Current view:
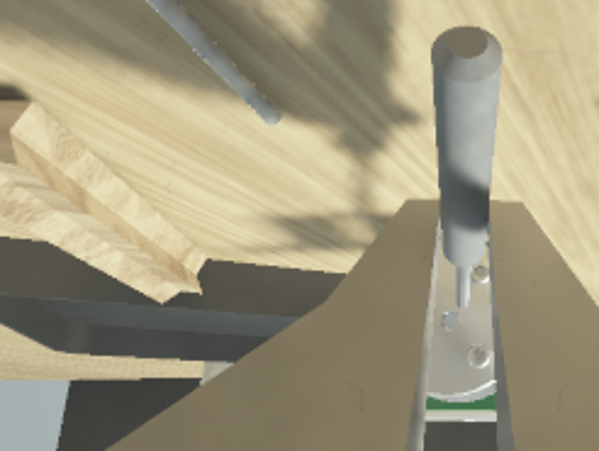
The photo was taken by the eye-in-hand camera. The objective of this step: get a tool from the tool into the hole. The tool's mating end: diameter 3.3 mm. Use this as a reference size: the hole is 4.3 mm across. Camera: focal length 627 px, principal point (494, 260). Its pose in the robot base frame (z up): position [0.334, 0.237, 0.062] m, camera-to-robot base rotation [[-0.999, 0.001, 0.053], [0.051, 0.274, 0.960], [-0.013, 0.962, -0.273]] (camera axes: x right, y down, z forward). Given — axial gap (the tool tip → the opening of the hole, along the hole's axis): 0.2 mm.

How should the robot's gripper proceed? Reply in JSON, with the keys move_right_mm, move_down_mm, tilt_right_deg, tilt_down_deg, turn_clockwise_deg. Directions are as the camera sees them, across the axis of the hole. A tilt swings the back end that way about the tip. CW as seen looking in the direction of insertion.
{"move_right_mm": -3.2, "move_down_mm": 3.3, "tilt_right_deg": -6, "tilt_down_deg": 7, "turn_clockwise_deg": 0}
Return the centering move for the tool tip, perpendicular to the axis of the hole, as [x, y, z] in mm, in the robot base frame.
[3.2, 0.0, 3.3]
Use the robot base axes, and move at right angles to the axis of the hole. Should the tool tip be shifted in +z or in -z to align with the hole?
+z
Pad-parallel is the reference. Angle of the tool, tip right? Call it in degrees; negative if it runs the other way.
0
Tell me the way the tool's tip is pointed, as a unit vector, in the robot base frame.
[0.10, 0.99, 0.13]
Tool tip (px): (462, 308)
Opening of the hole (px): (450, 320)
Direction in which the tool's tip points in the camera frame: [-0.05, 0.39, 0.92]
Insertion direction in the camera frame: [0.05, 0.27, 0.96]
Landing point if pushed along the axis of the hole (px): (462, 308)
